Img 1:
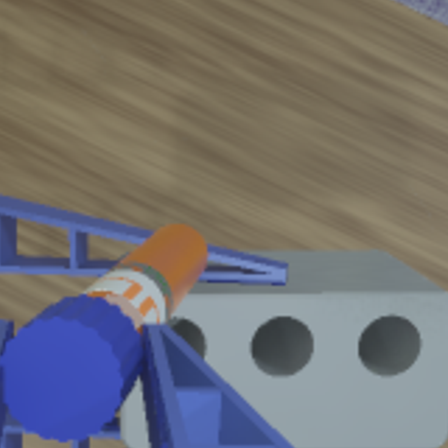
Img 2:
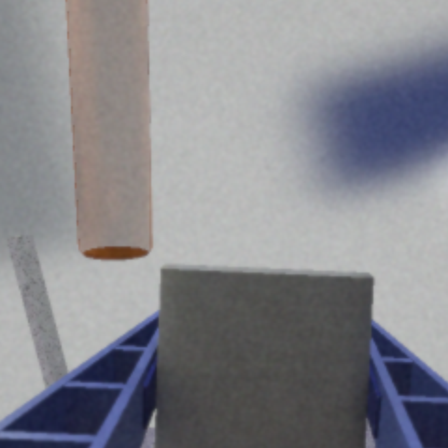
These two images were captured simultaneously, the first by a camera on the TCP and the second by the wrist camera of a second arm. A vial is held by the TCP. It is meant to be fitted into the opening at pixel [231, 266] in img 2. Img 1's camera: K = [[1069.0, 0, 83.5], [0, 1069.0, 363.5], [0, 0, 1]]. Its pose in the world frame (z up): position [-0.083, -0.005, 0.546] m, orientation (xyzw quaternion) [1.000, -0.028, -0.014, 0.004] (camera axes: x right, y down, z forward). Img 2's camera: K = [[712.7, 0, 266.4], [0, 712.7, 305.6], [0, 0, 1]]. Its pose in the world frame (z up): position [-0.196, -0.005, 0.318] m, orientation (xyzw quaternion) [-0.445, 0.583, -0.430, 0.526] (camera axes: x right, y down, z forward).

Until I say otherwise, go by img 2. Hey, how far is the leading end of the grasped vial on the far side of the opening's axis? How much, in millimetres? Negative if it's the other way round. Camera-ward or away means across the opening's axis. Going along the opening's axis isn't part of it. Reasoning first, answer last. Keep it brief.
Img 2: tip at [115, 253], opening at [231, 266]
Img 1: tip at [177, 254], opening at [174, 347]
Let g be the gap along the axis, d the offset away from img 2's camera, and s the offset to the right in img 2
s ≈ -20.4 mm
In img 2 it looks 1.5 mm out along the axis: 1.0 g = 1.5
In img 1 it looks 6.2 mm across the axis (right is positive): 0.99 d - 0.17 s = 6.2
Solving: g = 1.5 mm, d = 2.8 mm
Answer: 2.8
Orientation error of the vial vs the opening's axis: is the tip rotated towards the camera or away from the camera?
Away
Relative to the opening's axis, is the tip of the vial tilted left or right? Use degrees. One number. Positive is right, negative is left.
3
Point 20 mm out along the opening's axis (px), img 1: [183, 374]
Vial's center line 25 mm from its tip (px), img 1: [157, 276]
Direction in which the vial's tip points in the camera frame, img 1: [0.23, -0.26, 0.94]
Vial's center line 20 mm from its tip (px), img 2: [112, 137]
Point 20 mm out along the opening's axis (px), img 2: [236, 152]
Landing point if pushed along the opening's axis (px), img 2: [115, 261]
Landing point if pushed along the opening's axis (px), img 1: [176, 252]
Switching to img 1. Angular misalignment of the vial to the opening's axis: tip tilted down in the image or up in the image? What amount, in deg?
1 degree down
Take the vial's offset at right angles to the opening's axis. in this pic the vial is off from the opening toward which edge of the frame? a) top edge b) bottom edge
a
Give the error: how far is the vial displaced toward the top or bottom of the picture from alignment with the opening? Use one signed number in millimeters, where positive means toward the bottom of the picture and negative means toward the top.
-20.6 mm
